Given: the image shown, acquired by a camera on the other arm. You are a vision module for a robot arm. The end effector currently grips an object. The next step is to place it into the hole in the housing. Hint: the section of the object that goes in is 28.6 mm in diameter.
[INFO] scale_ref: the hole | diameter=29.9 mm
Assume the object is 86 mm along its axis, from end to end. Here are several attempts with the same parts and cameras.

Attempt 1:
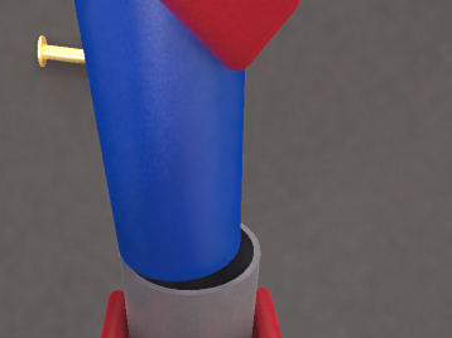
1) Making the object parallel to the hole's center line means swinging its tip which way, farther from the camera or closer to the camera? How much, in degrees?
Closer, 2°

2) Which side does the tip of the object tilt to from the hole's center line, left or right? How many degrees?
Right, 2°

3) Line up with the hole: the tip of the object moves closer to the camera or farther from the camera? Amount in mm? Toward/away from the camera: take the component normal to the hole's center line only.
Closer, 2.0 mm

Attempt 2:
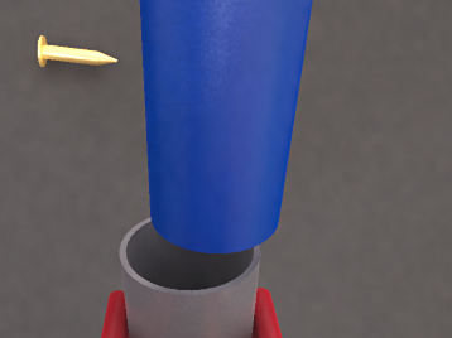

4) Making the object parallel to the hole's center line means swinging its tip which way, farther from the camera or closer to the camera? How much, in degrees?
Closer, 1°

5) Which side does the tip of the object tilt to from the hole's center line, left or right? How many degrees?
Left, 1°

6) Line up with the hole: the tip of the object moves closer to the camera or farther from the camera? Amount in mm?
Closer, 0.9 mm

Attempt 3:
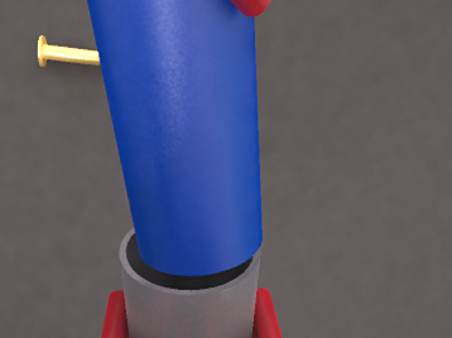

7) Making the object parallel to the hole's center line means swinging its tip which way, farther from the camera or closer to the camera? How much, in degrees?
Farther, 5°

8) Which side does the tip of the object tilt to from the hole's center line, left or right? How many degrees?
Right, 6°
